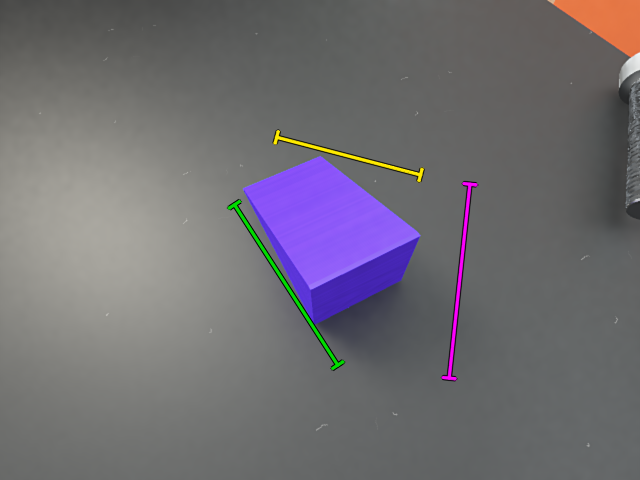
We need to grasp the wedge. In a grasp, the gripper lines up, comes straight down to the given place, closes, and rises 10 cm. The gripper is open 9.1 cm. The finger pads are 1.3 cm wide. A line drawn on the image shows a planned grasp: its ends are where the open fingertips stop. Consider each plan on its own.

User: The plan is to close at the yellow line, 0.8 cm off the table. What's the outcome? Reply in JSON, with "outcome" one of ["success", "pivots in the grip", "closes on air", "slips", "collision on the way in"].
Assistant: {"outcome": "closes on air"}

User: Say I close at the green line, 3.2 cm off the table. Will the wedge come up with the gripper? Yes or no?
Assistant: No
